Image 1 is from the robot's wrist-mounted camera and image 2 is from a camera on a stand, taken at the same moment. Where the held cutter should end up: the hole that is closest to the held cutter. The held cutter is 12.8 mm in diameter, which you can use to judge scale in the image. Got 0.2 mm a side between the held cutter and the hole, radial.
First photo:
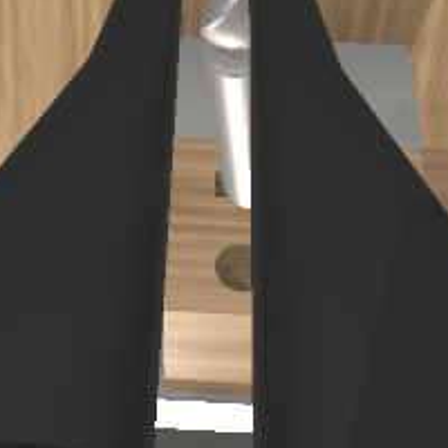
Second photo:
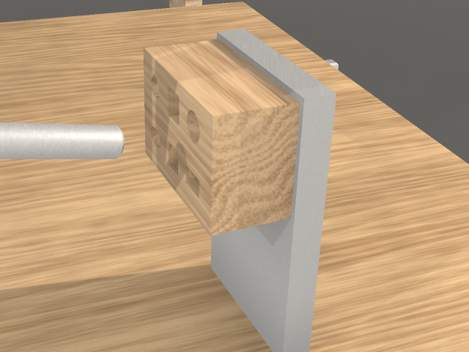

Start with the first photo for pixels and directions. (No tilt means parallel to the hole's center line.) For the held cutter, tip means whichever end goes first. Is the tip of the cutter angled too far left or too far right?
Too far right
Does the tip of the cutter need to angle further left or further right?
Further left
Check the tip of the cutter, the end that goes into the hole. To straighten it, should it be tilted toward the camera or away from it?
Toward the camera
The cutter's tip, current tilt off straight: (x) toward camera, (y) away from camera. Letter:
y
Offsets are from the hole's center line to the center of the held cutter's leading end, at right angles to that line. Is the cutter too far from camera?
Yes
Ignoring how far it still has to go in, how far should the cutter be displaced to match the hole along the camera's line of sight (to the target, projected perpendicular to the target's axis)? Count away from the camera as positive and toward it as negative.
-1.9 mm
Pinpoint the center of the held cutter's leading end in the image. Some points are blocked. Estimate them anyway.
(251, 183)
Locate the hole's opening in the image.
(242, 267)
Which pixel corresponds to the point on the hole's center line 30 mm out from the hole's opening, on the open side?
(246, 190)
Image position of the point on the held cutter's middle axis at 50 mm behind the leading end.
(238, 70)
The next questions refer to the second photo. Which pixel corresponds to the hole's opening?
(193, 126)
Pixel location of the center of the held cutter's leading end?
(118, 142)
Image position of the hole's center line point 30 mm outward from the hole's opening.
(119, 138)
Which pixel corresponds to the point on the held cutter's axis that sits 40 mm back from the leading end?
(14, 141)
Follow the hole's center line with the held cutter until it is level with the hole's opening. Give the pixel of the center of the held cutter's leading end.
(192, 130)
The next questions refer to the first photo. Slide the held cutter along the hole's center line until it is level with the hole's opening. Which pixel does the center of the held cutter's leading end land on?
(246, 260)
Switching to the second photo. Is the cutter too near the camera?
No
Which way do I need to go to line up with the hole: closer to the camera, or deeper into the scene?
Closer to the camera.
